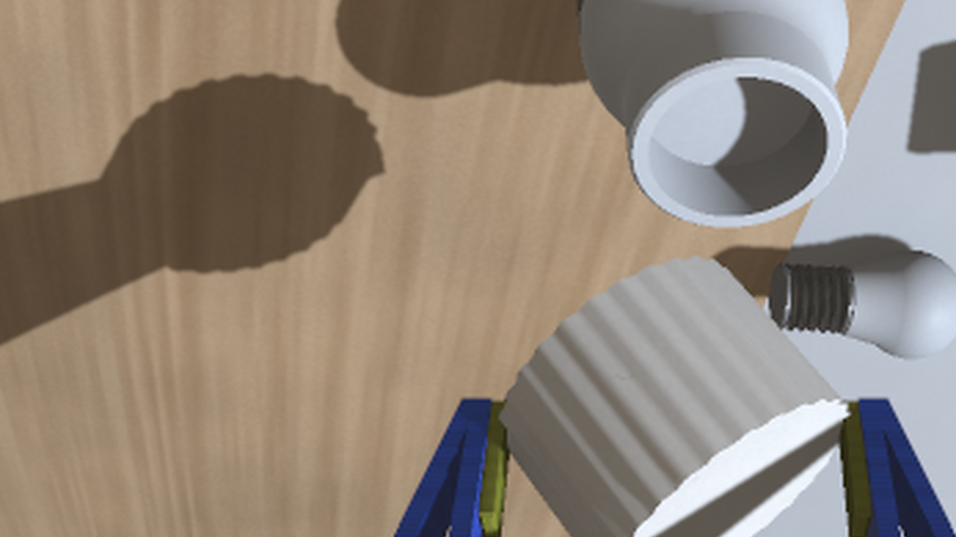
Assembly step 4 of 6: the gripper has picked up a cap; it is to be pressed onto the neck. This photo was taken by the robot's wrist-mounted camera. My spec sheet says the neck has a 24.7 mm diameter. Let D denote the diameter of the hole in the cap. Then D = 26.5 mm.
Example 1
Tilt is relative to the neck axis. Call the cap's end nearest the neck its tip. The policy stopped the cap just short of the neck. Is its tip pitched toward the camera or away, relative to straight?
Its tip is pitched toward the camera.
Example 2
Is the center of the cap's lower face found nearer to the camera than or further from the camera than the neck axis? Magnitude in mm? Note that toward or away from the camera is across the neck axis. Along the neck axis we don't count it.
further, 14.3 mm
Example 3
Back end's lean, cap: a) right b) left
a
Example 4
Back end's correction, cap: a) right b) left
b
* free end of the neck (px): [738, 150]
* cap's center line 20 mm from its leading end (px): [727, 496]
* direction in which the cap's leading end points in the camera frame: [-0.58, -0.74, 0.33]
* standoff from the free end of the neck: 16.5 mm
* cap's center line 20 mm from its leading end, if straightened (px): [631, 512]
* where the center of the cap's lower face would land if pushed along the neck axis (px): [611, 258]
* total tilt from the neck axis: 32°
